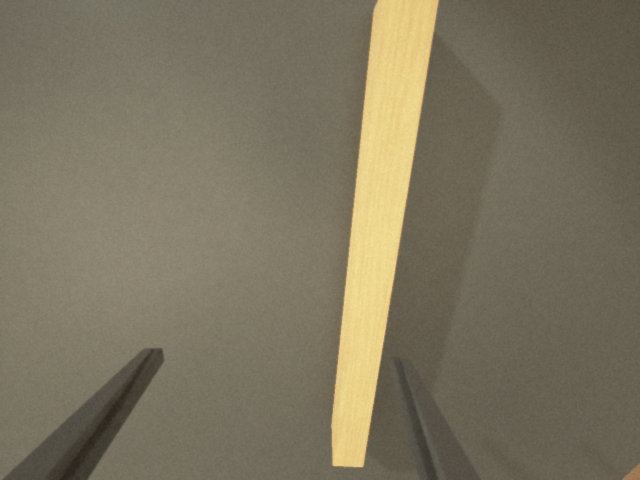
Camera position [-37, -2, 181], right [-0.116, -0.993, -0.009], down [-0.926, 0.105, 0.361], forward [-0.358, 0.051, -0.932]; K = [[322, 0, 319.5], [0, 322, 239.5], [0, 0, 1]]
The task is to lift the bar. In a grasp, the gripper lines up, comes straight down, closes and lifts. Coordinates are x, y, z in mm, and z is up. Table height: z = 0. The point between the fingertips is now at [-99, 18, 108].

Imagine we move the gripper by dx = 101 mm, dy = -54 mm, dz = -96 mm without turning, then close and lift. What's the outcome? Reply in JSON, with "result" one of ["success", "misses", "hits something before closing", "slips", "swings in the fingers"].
{"result": "success"}

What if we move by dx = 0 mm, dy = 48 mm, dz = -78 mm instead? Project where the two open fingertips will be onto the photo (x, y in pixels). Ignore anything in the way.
[143, 257] and [267, 262]

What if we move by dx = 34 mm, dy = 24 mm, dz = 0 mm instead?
[30, 253] and [288, 264]
